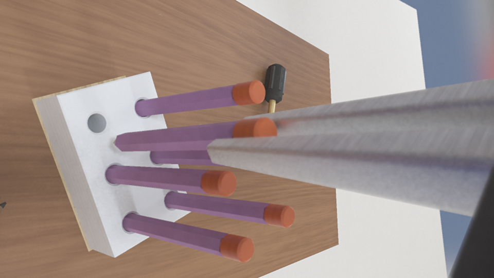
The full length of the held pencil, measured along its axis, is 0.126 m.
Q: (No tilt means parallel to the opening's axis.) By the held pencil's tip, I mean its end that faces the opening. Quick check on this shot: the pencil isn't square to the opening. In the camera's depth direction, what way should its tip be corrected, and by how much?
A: Toward the camera, 5°

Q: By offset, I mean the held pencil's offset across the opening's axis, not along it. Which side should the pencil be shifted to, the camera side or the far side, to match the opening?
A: The camera side, 6 mm.

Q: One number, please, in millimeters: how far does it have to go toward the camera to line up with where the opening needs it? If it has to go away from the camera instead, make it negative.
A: +6 mm

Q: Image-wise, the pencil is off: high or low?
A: Low

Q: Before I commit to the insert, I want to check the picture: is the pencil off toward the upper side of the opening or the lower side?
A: It's off toward the lower side in the picture.

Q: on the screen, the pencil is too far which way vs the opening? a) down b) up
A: a
